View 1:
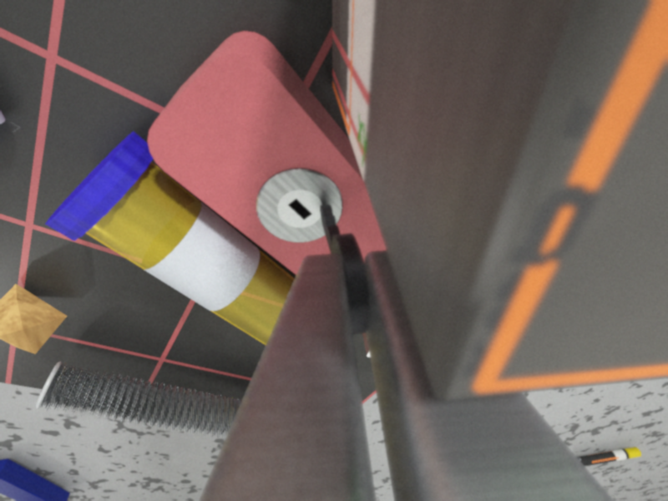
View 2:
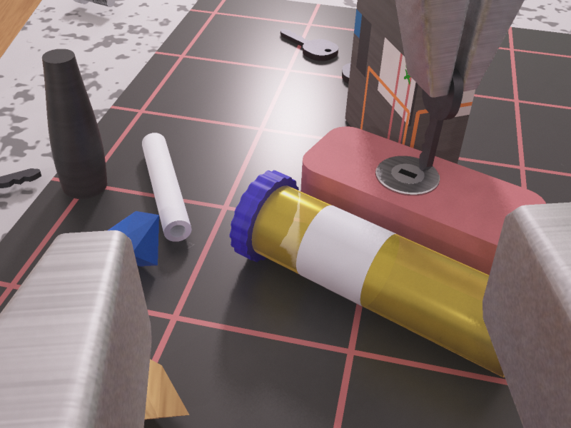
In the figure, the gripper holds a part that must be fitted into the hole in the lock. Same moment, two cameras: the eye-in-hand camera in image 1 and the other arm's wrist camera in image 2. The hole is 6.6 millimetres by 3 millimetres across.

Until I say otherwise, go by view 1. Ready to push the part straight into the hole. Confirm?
No. Swing the part's rear end 5° to the left and 4° further from the camera, pivoting on its leading end. Roll it 37° anticlockwise, as seen from its rear end. Move the part 6.6 mm to the left. Then guide it straight in.
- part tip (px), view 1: (324, 208)
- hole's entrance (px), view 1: (300, 209)
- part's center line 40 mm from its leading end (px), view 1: (358, 313)
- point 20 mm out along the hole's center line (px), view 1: (302, 257)
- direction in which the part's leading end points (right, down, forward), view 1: [-0.18, -0.57, 0.80]
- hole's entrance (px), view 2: (407, 173)
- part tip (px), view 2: (423, 169)
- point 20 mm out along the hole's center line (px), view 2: (416, 127)
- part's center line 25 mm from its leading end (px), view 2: (437, 108)
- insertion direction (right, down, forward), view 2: [-0.03, 0.76, 0.65]
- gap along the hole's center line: 0.3 mm
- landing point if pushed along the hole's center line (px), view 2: (423, 170)
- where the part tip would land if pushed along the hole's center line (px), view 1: (324, 207)
